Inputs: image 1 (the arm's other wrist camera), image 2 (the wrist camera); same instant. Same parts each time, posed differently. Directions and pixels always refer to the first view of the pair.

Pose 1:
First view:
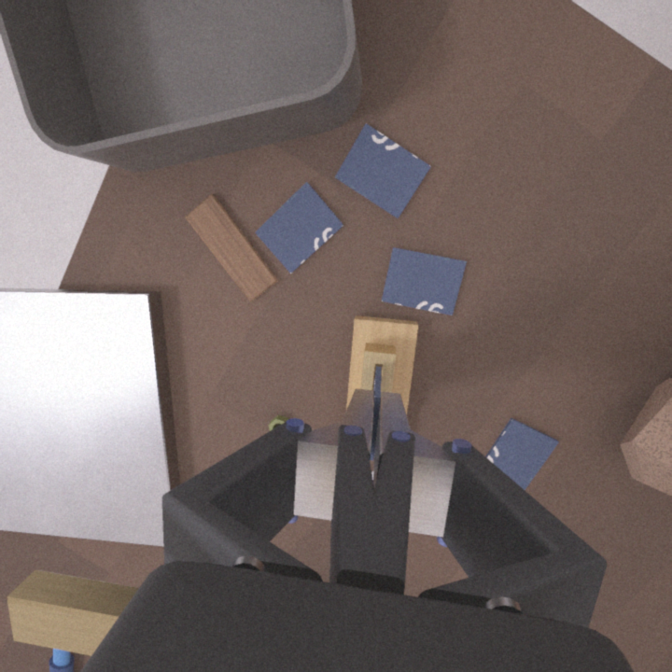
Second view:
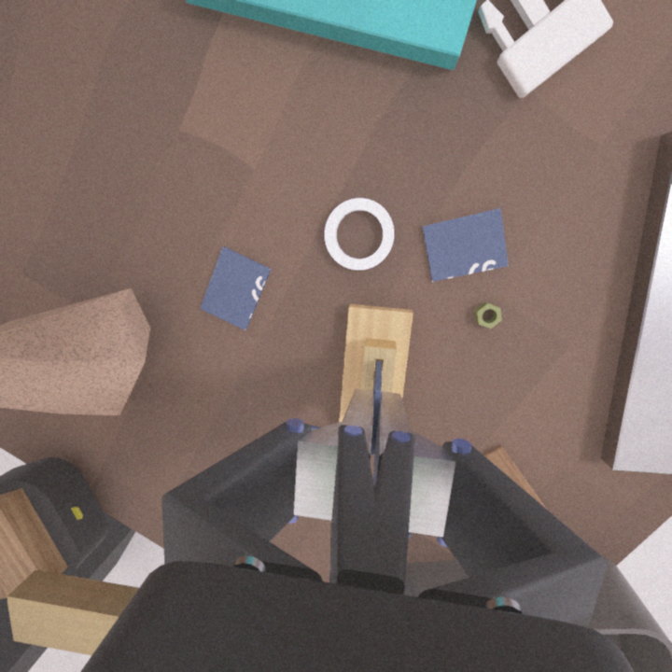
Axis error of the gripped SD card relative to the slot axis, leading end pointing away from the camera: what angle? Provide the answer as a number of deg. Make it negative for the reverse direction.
0
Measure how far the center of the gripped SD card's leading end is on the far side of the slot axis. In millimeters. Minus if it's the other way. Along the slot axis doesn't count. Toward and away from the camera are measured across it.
0.0
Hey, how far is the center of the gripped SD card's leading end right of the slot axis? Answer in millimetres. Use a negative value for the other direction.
0.0
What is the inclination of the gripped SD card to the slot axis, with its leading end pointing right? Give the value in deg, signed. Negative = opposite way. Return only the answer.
0
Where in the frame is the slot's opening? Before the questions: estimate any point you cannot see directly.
(375,392)
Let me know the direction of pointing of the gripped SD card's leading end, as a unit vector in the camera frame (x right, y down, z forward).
[0.12, -0.24, 0.96]

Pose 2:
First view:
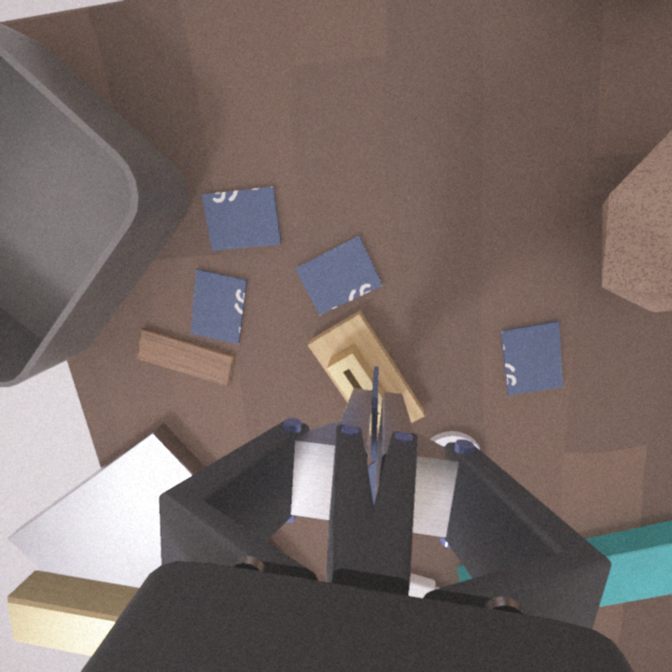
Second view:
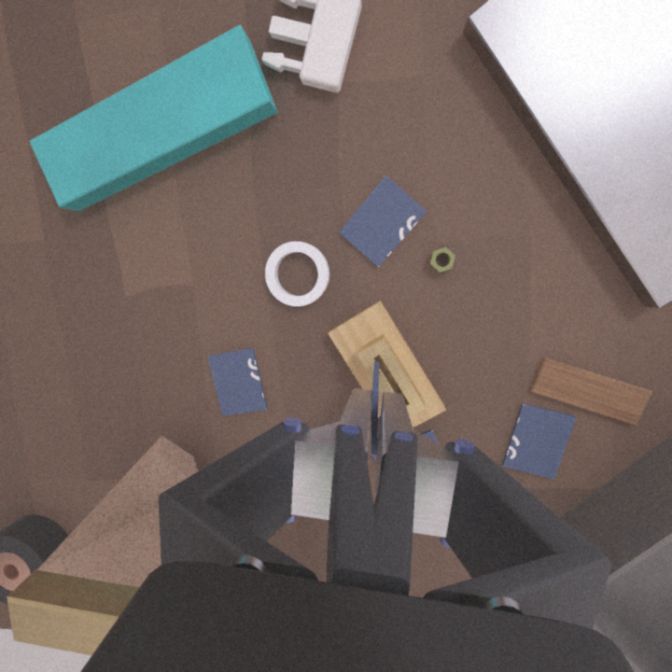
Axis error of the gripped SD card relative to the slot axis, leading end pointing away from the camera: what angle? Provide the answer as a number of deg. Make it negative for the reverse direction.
4
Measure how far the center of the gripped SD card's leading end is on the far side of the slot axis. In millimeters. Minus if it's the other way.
-2.5
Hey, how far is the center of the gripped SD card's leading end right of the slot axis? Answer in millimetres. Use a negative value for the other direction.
6.1
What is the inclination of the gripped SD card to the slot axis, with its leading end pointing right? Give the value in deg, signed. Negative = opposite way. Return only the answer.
1
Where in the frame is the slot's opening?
(361,393)
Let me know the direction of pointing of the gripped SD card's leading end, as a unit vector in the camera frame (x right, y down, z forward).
[0.12, -0.24, 0.96]

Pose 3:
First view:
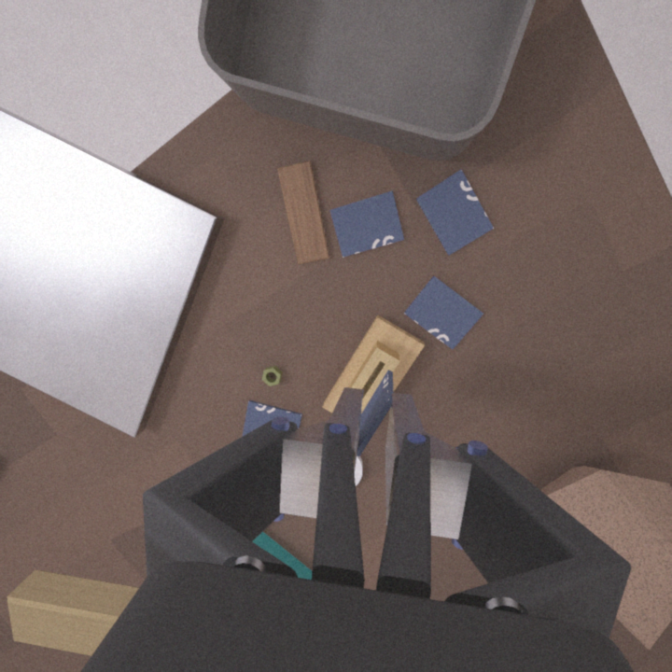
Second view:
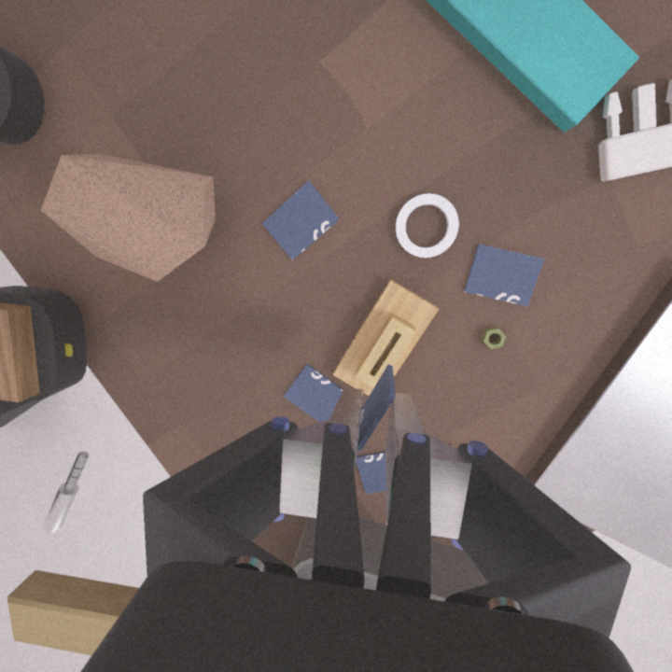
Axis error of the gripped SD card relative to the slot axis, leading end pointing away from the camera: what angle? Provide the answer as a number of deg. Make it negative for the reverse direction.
0
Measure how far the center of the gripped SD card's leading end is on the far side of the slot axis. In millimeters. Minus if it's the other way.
-6.4
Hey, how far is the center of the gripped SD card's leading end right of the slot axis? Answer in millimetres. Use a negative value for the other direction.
3.2
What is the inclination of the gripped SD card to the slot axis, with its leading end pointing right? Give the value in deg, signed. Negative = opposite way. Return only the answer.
0
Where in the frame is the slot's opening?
(369,383)
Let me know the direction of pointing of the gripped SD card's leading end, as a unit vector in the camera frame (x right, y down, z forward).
[0.13, -0.23, 0.96]

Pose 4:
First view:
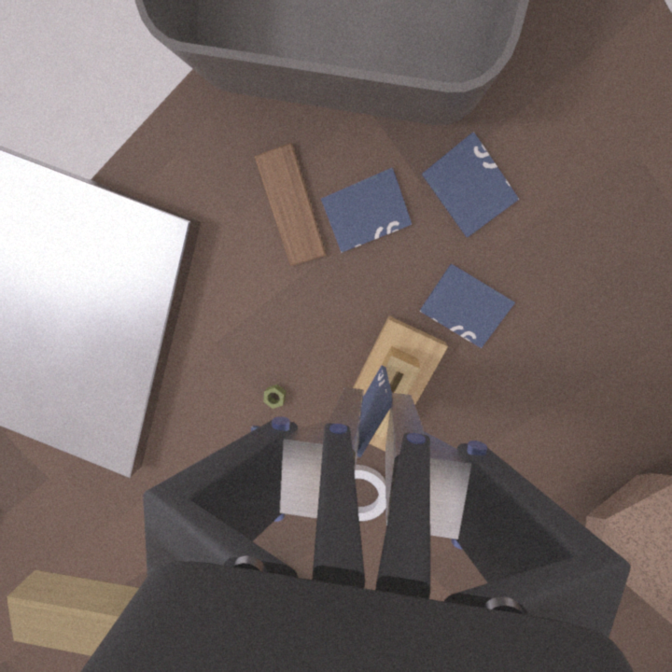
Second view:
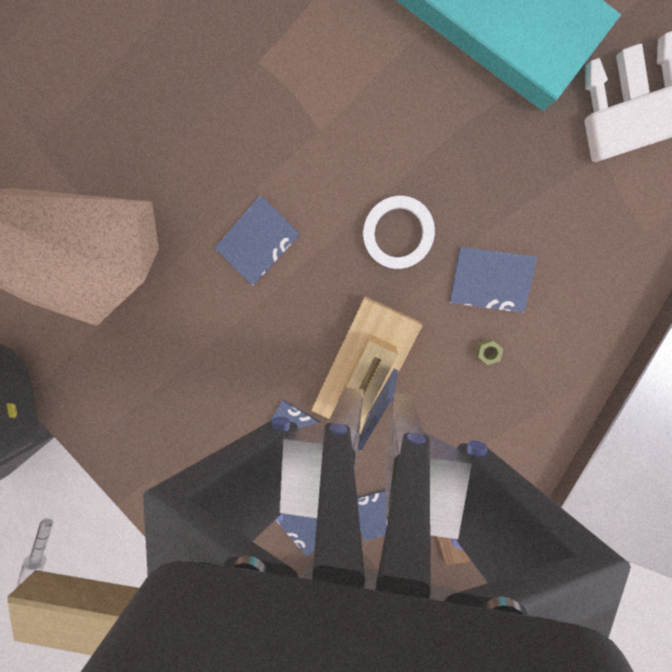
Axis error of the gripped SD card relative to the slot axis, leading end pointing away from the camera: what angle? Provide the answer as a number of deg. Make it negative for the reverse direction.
-2
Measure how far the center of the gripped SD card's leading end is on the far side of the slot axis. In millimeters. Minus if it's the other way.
-3.3
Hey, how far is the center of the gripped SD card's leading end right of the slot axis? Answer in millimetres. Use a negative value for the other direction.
-7.3
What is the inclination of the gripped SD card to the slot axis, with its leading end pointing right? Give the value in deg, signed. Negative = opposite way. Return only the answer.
-5
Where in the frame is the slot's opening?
(387,397)
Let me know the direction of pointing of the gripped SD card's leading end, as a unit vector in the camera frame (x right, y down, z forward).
[0.04, -0.30, 0.95]
